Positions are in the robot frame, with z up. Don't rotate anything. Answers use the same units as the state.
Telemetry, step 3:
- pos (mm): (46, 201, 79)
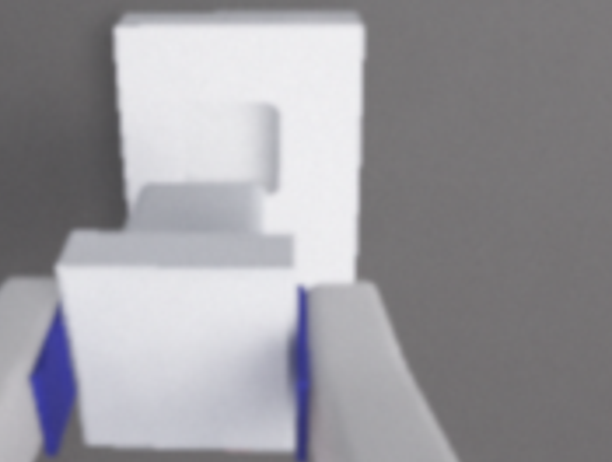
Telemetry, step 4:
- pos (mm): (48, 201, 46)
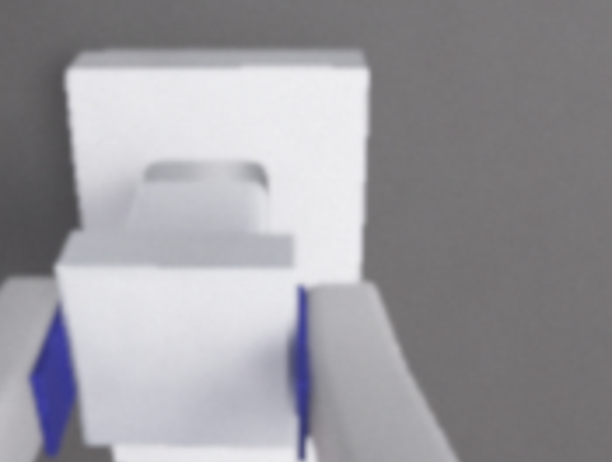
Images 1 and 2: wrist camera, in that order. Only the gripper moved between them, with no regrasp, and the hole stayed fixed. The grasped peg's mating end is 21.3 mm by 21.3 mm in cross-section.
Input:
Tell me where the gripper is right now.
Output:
(48, 201, 46)
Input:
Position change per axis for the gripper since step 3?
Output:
(2, 0, -33)
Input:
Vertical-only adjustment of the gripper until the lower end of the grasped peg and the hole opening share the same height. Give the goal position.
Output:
(48, 201, 37)
